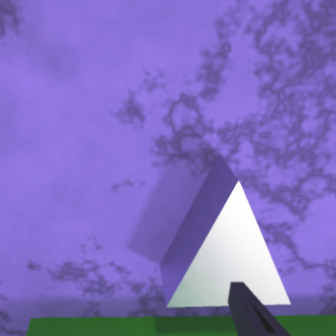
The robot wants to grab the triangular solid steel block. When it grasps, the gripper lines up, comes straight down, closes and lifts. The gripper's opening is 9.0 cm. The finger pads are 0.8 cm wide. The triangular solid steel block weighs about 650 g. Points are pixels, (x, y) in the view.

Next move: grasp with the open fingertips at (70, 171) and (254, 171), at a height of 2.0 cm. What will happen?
A finger catches its edge, and pushes it aside.
